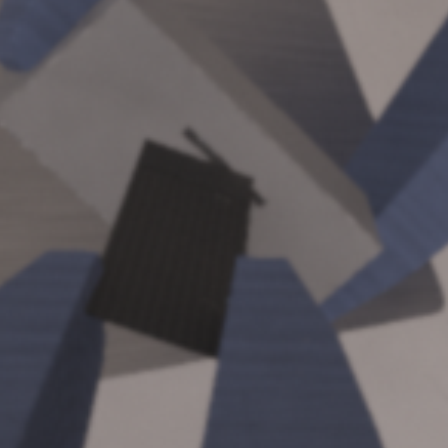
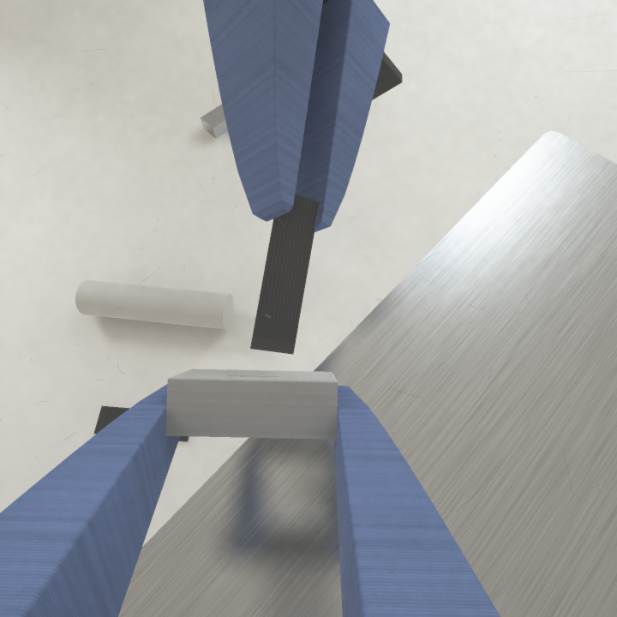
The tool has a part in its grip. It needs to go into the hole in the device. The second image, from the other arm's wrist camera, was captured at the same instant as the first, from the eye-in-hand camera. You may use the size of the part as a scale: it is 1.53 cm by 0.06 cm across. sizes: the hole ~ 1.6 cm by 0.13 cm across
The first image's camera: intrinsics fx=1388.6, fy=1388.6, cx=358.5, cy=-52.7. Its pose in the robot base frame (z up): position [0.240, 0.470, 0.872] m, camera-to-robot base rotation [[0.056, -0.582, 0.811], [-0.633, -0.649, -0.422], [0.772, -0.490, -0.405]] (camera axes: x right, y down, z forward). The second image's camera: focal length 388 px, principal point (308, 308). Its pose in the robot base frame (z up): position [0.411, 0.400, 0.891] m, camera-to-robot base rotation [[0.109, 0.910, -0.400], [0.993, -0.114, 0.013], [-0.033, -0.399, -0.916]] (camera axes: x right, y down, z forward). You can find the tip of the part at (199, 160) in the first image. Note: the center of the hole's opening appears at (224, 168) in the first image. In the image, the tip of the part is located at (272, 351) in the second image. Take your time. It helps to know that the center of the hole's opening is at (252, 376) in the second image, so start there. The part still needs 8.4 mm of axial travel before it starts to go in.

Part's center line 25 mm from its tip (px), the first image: (183, 229)
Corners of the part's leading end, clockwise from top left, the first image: (145, 137), (254, 177), (252, 182), (143, 142)
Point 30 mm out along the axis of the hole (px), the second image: (255, 286)
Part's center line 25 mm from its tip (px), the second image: (285, 277)
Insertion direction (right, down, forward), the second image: [-0.02, 1.00, -0.04]
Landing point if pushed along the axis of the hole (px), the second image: (271, 376)
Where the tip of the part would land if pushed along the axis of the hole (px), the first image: (197, 134)

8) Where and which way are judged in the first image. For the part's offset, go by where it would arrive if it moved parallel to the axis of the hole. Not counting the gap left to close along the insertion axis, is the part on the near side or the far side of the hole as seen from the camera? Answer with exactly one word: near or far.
near

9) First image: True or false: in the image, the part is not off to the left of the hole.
False

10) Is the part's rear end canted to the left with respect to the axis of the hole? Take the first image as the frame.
Yes

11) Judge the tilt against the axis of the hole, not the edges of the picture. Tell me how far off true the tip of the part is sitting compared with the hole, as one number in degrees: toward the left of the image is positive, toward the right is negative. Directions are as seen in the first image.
-5°

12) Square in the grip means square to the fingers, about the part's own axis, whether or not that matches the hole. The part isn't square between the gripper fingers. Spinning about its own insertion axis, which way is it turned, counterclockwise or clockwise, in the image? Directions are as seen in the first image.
clockwise

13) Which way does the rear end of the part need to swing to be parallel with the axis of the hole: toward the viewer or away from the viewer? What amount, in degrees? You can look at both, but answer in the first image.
Away, 7°

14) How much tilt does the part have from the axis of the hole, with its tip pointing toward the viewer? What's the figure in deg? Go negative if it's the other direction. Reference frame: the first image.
-7

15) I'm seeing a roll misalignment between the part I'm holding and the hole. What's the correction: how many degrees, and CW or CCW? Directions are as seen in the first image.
27° CW
